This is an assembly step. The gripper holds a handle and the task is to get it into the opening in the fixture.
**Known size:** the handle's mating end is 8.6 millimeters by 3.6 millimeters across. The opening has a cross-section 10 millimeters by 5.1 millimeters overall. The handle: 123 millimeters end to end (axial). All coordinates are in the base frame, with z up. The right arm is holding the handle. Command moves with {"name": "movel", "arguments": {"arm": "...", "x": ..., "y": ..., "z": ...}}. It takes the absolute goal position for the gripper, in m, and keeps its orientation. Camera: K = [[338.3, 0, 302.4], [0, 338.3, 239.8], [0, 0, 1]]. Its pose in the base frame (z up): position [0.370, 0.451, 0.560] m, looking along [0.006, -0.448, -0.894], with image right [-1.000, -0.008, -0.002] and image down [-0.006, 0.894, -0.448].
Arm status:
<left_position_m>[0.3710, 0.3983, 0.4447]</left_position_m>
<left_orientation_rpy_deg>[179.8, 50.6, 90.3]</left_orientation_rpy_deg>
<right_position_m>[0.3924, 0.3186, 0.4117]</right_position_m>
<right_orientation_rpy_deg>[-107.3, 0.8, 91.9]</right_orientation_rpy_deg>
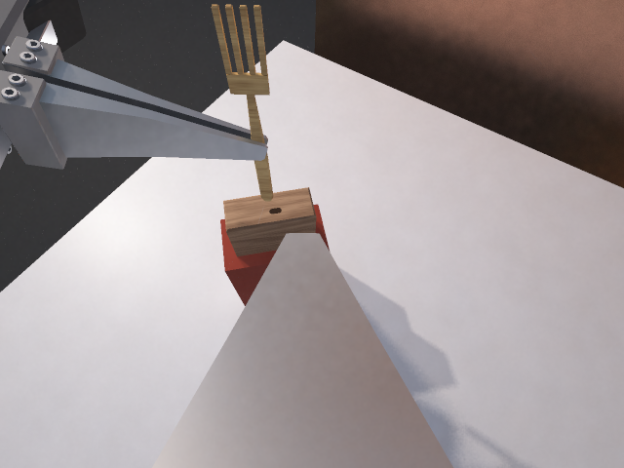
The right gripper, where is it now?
[0.3924, 0.3186, 0.4117]

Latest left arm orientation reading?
[179.8, 50.6, 90.3]

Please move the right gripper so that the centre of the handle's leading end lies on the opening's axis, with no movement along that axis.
{"name": "movel", "arguments": {"arm": "right", "x": 0.3903, "y": 0.3053, "z": 0.4117}}

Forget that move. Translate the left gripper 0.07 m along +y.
{"name": "movel", "arguments": {"arm": "left", "x": 0.3710, "y": 0.4683, "z": 0.4447}}
